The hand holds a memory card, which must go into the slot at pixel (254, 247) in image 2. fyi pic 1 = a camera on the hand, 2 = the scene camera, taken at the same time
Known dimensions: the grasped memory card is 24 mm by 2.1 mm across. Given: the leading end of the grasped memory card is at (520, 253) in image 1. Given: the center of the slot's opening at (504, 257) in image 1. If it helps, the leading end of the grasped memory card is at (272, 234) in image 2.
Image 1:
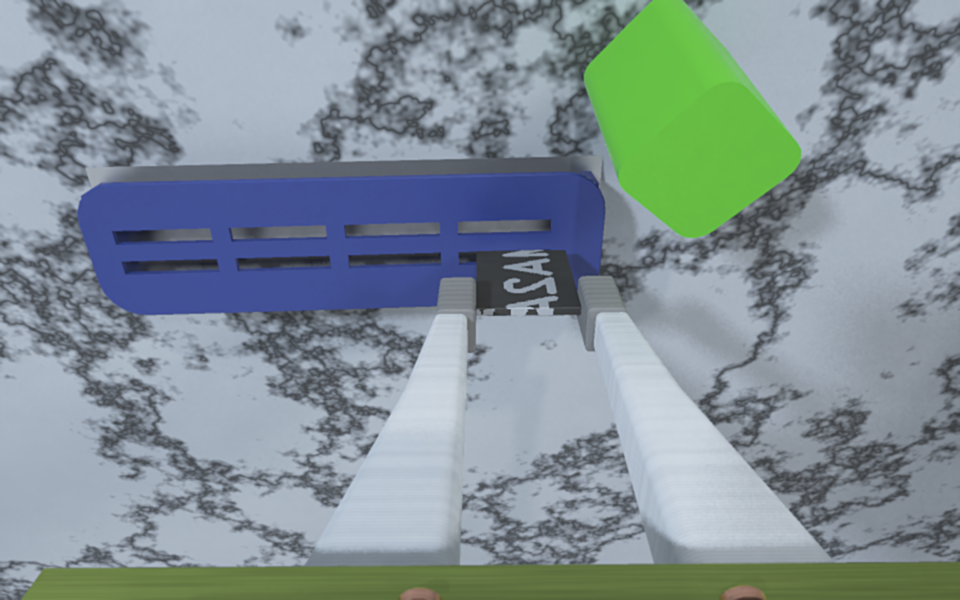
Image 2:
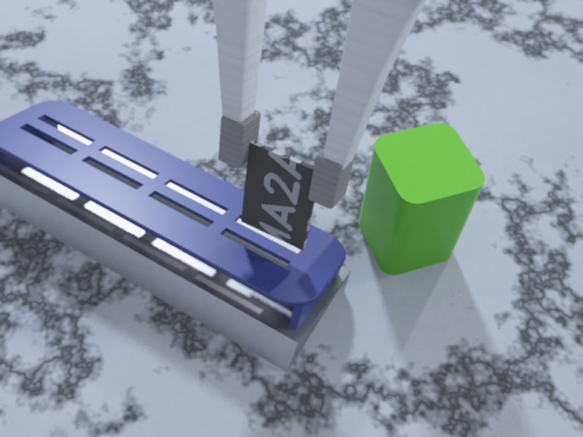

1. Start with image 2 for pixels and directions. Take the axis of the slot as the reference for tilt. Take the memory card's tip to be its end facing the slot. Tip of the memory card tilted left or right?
Right

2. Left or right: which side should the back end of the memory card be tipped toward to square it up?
Right

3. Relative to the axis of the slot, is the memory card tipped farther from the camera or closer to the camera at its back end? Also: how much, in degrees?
Farther, 1 deg

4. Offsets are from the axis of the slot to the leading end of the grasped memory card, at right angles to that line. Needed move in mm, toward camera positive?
1.8 mm

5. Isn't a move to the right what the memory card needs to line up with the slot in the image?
No

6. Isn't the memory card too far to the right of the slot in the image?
Yes
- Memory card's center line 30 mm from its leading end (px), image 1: (528, 307)
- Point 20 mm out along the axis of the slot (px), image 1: (511, 290)
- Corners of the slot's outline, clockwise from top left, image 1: (458, 252), (550, 249), (550, 262), (458, 265)
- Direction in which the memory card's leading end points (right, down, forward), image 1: [0.00, -0.48, 0.88]
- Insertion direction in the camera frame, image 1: [-0.04, -0.48, 0.88]
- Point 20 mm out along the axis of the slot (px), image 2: (263, 202)
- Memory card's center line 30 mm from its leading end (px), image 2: (283, 160)
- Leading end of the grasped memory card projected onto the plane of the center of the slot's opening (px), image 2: (270, 246)
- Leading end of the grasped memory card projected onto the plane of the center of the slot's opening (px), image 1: (518, 245)

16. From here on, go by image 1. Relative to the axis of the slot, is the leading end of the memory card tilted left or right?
Right

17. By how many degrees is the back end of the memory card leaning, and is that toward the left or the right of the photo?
3°, toward the left.

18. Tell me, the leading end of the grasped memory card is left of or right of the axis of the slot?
Right

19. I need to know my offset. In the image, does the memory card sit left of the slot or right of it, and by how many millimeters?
Right of it, 4.6 mm
